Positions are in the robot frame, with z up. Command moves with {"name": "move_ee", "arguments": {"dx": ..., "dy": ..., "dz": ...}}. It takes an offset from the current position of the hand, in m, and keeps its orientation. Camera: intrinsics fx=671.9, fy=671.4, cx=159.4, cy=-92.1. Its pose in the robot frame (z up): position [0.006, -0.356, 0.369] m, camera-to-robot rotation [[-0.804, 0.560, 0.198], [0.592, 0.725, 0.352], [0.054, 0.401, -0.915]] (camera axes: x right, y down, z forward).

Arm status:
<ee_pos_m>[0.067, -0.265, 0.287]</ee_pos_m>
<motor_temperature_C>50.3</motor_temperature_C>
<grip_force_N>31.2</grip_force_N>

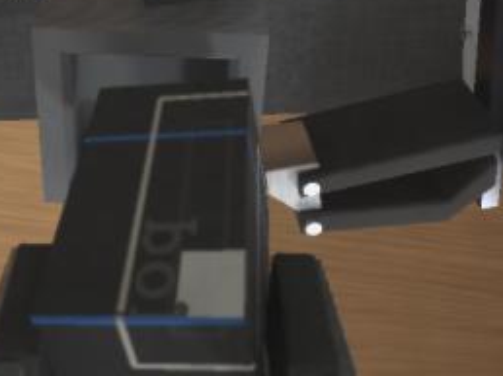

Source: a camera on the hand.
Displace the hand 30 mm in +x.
{"name": "move_ee", "arguments": {"dx": 0.030, "dy": 0.000, "dz": 0.000}}
